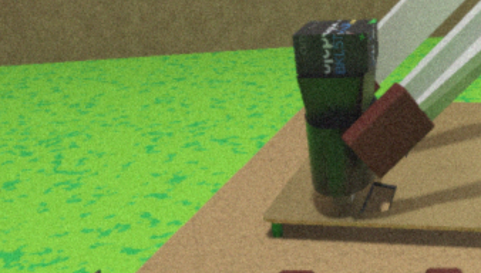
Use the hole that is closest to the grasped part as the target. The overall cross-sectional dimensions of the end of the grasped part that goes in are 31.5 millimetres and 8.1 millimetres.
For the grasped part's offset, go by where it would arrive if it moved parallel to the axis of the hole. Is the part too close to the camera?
No.

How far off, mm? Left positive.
14.8 mm

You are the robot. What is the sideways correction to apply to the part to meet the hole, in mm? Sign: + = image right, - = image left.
+14.8 mm

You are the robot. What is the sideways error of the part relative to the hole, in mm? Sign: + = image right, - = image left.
-14.8 mm

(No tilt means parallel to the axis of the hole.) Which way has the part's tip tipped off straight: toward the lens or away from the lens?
Away from the lens, by 2°.

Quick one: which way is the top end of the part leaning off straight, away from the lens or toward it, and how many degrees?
Toward the lens, 2°
